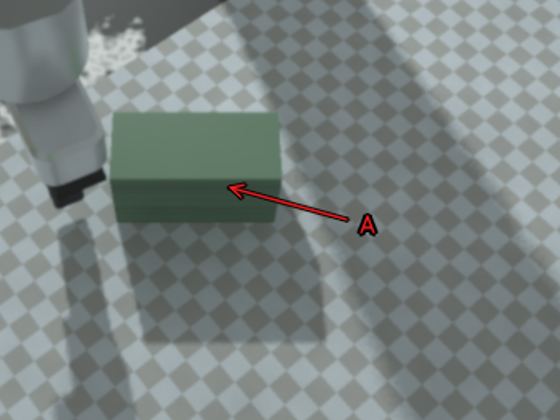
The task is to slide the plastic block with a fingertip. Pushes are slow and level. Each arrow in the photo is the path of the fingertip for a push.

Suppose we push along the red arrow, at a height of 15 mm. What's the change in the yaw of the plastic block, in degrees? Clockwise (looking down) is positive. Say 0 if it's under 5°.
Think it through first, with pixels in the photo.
The push goes from (347, 219) to (230, 187).
In the photo, it goes mostly left.
The center of mass is at (195, 168). Projected to the push's height, it's at (195, 178).
The push's line passes through the center of mass.
Pushing left, through the center of mass, slides it with almost no turn.
Answer: 0
